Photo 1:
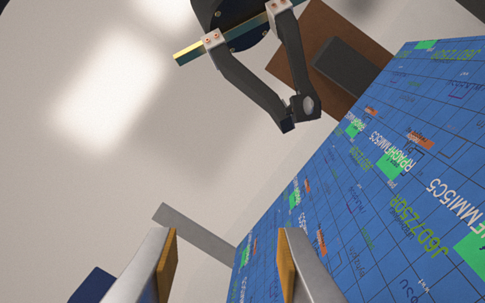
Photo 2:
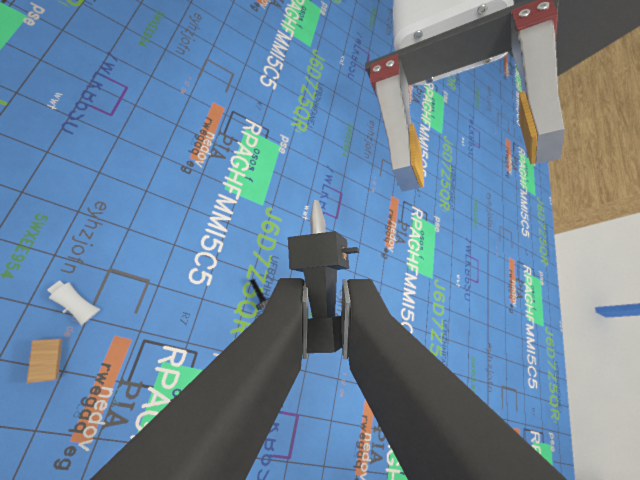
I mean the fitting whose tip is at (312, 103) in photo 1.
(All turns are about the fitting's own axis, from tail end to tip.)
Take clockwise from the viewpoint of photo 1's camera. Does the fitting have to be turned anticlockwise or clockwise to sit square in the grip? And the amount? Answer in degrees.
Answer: 16.3 deg anticlockwise

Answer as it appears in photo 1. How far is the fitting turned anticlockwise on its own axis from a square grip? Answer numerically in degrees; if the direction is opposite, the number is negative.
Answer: -16.3

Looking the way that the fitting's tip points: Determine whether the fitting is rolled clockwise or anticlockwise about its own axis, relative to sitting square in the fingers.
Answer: Anticlockwise
